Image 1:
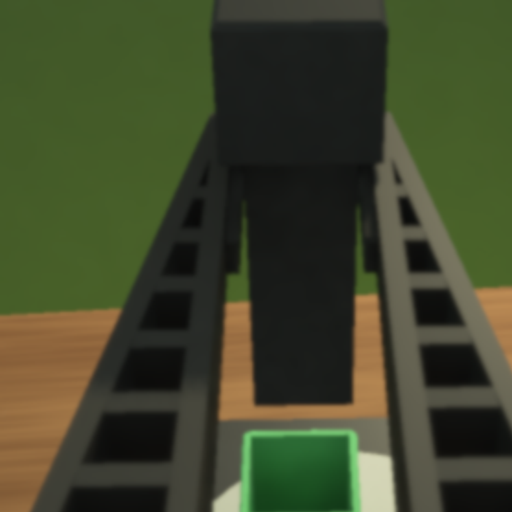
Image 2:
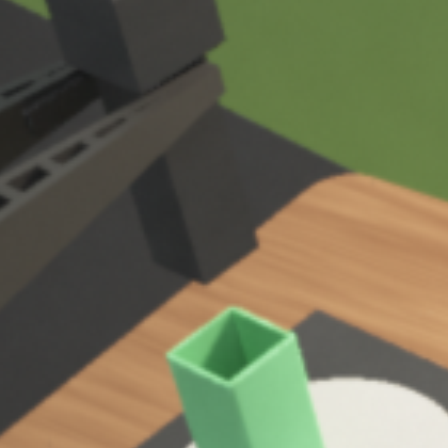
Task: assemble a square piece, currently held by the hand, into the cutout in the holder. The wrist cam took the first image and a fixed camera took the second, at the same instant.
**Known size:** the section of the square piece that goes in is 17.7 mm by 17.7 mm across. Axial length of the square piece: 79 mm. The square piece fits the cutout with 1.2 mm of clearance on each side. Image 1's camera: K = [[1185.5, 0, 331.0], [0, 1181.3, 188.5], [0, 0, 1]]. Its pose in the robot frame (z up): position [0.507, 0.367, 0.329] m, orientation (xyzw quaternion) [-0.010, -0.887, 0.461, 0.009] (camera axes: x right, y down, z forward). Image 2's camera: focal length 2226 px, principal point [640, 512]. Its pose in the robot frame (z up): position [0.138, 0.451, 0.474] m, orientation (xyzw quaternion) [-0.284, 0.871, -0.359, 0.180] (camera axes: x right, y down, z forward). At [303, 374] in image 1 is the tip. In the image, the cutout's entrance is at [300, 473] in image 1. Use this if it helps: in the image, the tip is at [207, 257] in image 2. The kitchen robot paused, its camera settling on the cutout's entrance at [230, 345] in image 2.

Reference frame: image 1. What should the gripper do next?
It's lined up and straight, so push it straight in.
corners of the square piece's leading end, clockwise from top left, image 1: [261, 346], [344, 345], [347, 405], [259, 406]
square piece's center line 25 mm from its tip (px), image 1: [302, 269]
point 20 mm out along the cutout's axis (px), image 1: [299, 400]
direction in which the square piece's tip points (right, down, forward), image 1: [-0.01, 0.82, 0.57]
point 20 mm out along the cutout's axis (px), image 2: [210, 279]
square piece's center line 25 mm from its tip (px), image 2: [181, 168]
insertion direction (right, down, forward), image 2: [0.11, 0.73, 0.68]
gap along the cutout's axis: 26.2 mm
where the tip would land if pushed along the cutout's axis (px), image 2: [233, 345]
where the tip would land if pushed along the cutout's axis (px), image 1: [304, 471]
